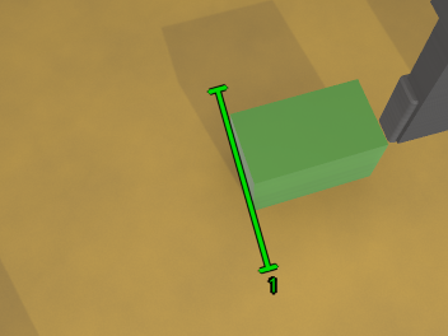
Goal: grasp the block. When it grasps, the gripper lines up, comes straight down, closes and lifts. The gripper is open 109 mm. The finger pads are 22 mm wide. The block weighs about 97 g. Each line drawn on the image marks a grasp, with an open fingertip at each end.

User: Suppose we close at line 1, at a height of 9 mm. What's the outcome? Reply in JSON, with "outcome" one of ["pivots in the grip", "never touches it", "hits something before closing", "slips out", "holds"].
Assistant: {"outcome": "holds"}
